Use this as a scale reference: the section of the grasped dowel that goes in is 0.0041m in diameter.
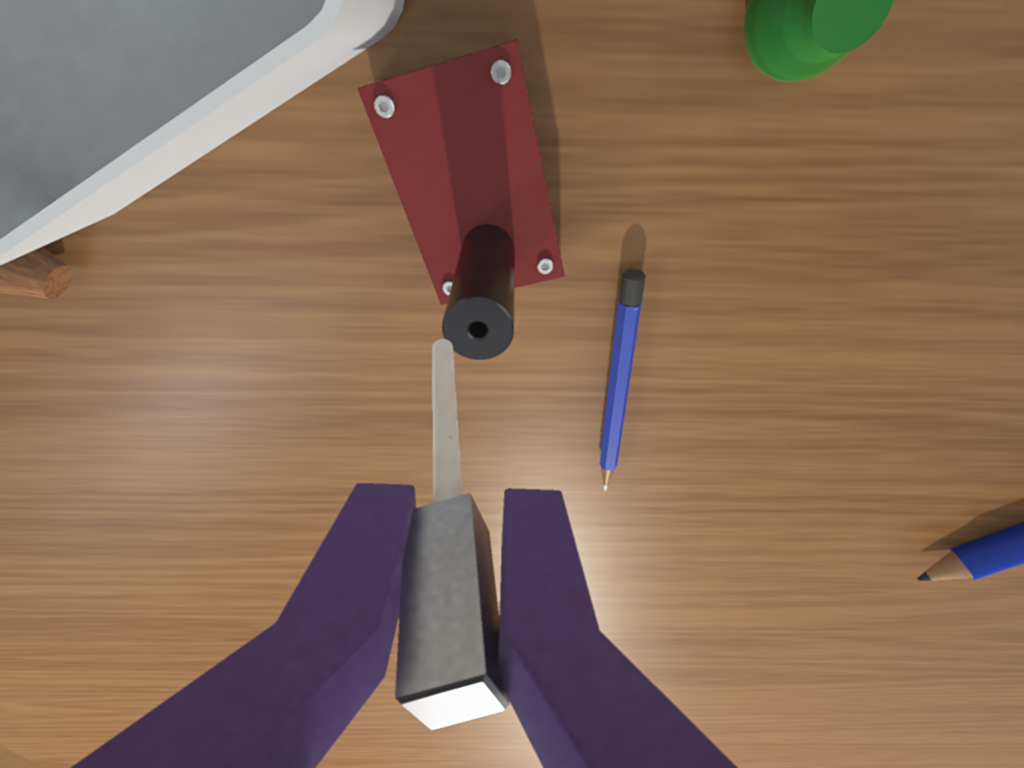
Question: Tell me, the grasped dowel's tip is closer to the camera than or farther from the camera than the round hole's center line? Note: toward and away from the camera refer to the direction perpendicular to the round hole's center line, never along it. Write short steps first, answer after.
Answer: Leading end at (442, 347), round hole at (477, 330)
Gap along the axis ≈ 12.5 mm
Pushed straight in, it lands at (449, 318)
Its miss has a component of 7.1 px closer to the camera
Scale that way ≈ 3.82 px/mm
Offset = 7.1 / 3.82 = 1.9 mm
So: Closer
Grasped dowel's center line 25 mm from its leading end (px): (445, 430)
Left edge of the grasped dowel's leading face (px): (432, 346)
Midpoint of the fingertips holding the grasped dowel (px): (459, 513)
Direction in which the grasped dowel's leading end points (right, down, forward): [-0.15, -0.60, 0.78]
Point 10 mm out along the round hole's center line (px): (474, 354)
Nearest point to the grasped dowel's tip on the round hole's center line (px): (474, 361)
